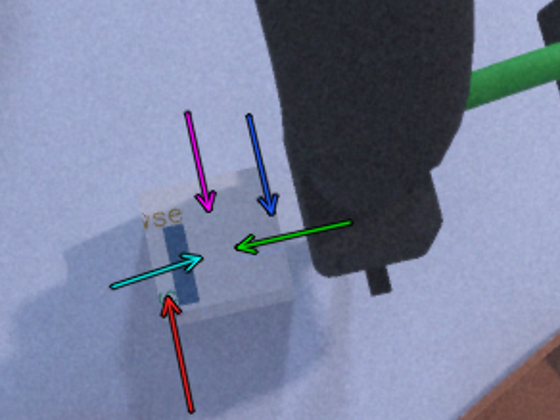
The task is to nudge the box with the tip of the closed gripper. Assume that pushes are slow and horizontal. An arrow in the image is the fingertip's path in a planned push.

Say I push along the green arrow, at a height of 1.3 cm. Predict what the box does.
It slides along with almost no turn.
